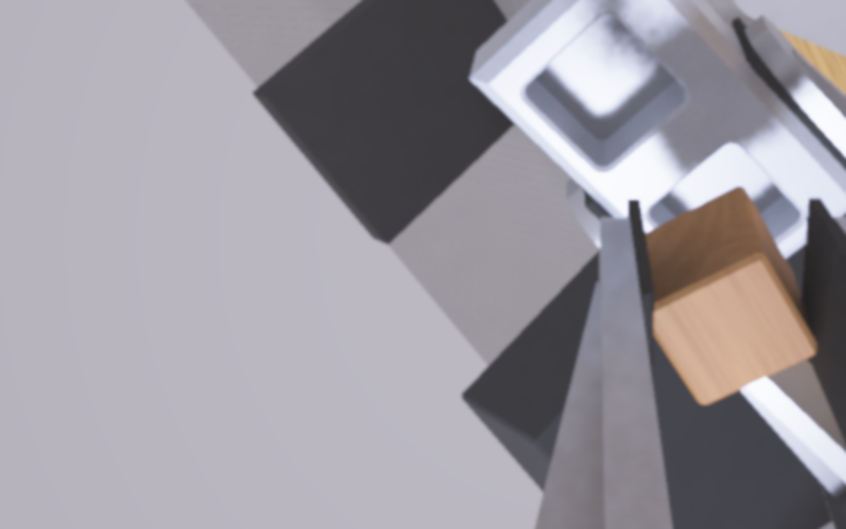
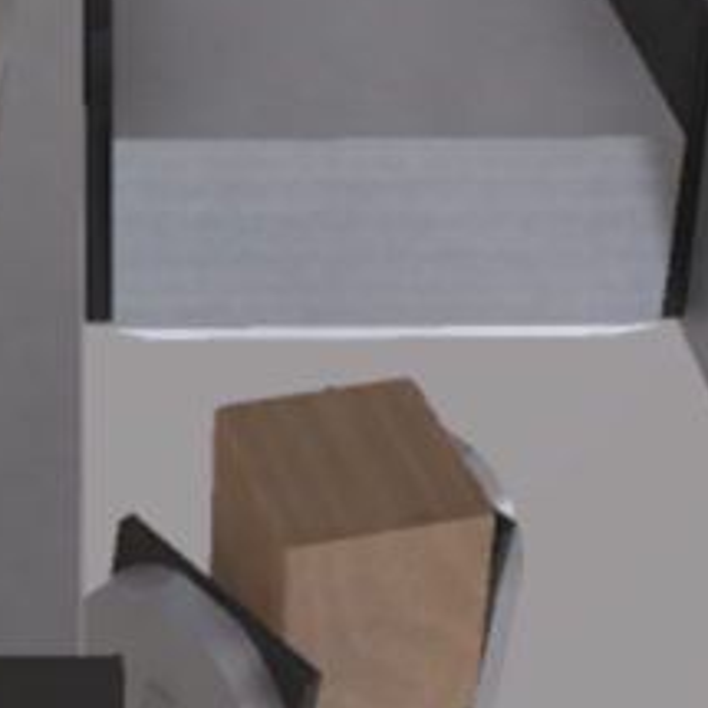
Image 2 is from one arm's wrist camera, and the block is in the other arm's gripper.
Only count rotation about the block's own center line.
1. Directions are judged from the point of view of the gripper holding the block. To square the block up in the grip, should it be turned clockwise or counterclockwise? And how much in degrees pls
30° clockwise
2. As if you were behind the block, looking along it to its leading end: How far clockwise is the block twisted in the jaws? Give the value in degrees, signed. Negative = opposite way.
-30
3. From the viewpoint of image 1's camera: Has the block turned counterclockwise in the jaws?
Yes
